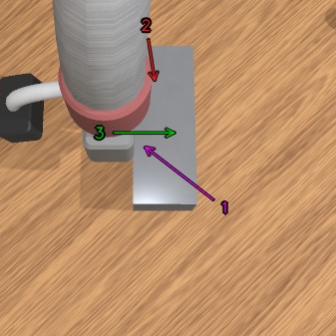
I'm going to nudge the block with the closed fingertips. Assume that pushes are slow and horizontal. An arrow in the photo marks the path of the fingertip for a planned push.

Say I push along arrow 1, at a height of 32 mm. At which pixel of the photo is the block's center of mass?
[162, 129]

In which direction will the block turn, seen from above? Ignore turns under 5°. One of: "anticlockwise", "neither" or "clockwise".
clockwise
